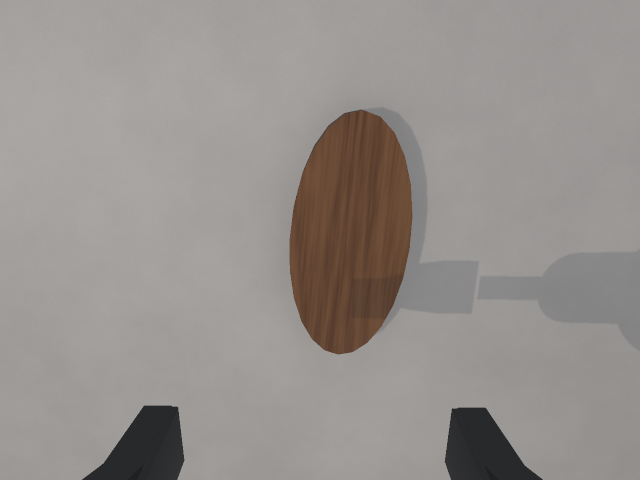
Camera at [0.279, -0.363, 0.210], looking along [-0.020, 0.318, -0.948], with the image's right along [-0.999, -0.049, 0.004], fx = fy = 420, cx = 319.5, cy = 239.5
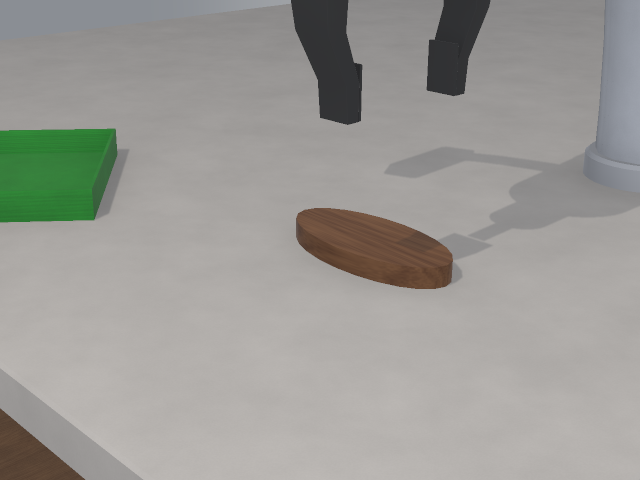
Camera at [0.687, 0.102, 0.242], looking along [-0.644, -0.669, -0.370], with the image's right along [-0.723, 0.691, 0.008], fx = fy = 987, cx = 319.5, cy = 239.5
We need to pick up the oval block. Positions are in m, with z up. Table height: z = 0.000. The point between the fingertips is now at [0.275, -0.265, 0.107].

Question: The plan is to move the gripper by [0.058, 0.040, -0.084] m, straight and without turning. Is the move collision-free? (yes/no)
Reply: yes

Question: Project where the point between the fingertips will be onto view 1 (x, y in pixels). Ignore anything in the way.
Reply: [202, 370]

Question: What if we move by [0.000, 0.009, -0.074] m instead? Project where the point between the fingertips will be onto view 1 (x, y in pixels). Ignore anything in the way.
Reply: [315, 332]

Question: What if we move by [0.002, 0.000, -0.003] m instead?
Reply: [309, 425]

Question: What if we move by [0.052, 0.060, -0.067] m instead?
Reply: [207, 424]

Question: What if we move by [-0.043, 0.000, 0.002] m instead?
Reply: [454, 444]

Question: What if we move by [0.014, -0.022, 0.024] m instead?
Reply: [259, 431]

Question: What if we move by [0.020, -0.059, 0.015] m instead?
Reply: [238, 274]

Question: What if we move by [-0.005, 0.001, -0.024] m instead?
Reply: [329, 387]
